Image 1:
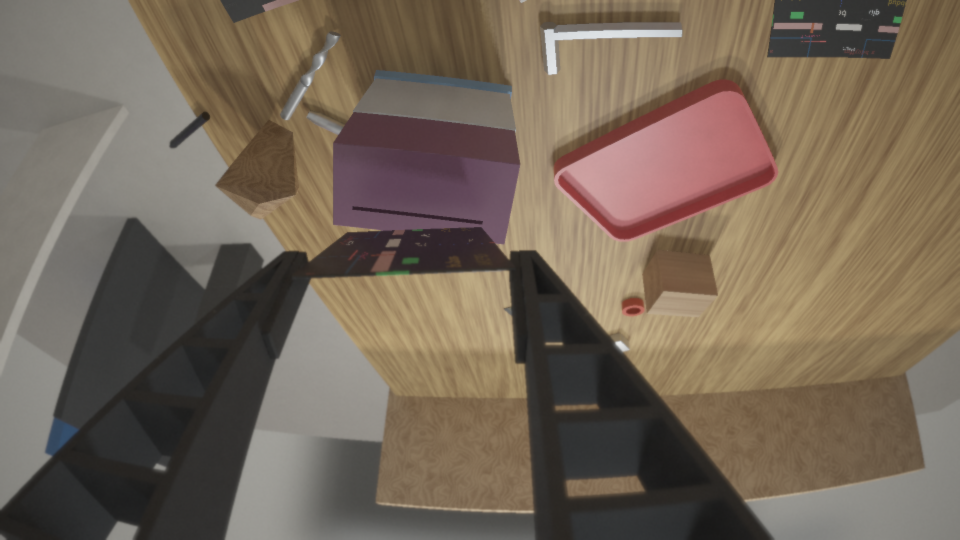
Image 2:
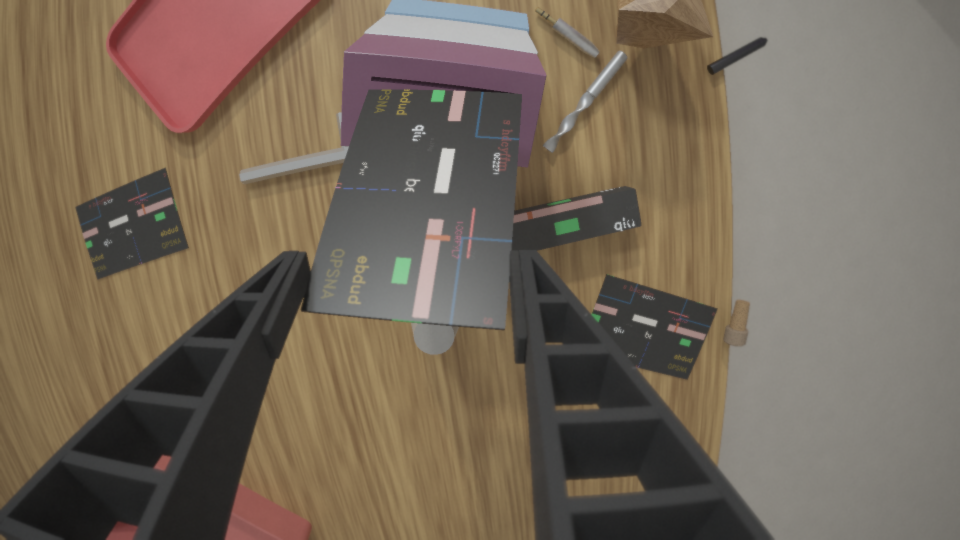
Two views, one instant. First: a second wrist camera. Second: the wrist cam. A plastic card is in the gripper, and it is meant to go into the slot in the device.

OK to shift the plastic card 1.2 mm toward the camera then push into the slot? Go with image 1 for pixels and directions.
No. Swing the plastic card's rear end 25° away from the camera, pivoting on its leading end. Turn it 8° clockwise, as seen from its rear end. Then make that move, and slide it straight in.
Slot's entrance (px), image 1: [417, 215]
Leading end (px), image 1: [413, 230]
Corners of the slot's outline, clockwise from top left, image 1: [353, 206], [481, 220], [481, 224], [353, 209]
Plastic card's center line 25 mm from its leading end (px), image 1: [411, 238]
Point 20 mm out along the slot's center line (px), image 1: [411, 241]
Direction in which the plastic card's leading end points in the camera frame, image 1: [-0.09, -0.19, 0.98]
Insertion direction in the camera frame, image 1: [0.00, -0.59, 0.81]
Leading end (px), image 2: [443, 90]
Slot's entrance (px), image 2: [445, 86]
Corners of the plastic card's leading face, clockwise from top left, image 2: [372, 89], [518, 93], [518, 95], [372, 90]
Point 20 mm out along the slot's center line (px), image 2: [441, 102]
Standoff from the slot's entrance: 10.2 mm
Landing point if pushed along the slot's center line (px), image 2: [445, 83]
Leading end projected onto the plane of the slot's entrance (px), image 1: [416, 217]
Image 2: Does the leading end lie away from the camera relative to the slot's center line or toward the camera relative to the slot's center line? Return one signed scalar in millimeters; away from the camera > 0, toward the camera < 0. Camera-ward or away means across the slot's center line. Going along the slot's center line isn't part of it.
-1.2
